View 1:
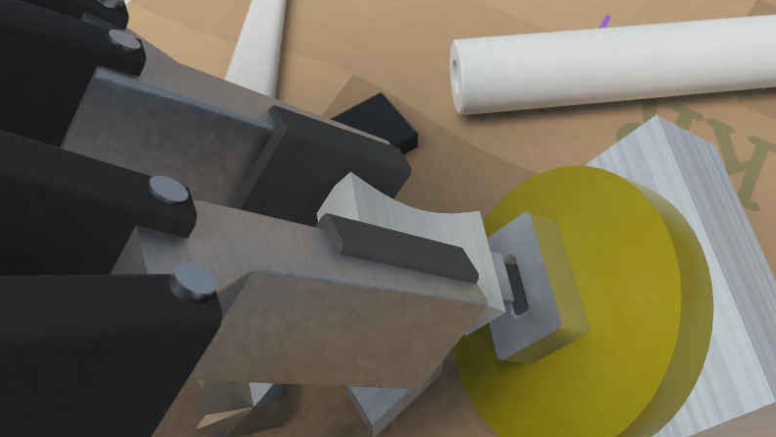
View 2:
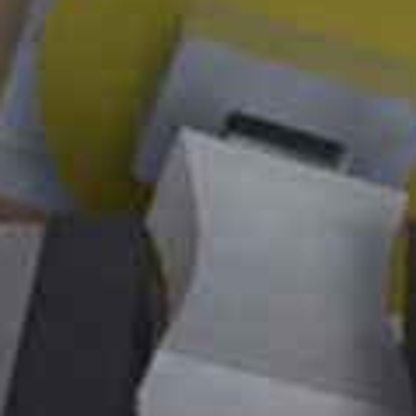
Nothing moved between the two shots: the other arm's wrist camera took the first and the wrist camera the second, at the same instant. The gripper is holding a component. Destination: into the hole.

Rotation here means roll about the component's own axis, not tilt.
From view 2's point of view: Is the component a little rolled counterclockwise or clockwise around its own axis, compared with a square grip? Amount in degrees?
19 degrees clockwise
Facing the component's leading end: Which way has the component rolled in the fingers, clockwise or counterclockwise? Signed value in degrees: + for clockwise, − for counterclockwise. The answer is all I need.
-19
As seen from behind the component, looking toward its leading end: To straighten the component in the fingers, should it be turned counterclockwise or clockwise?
counterclockwise
